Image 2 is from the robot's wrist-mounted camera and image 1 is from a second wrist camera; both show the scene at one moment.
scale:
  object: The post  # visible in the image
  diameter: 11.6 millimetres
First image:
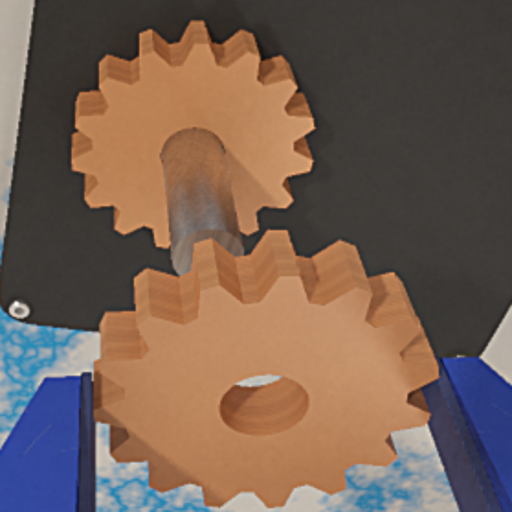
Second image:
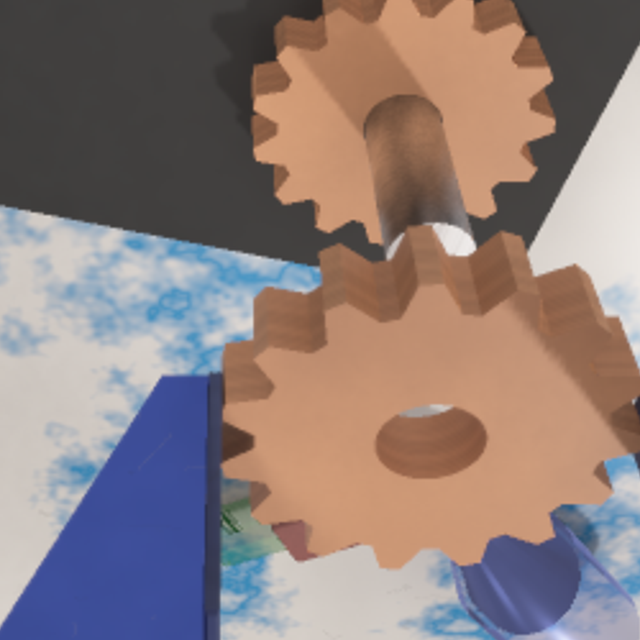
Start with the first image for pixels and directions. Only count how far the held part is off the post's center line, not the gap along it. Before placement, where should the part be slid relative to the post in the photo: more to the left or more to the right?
It should be slid more to the left.

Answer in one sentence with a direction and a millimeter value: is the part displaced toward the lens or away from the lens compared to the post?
It is displaced 1.0 mm away from the lens.

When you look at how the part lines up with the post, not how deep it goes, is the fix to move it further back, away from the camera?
No
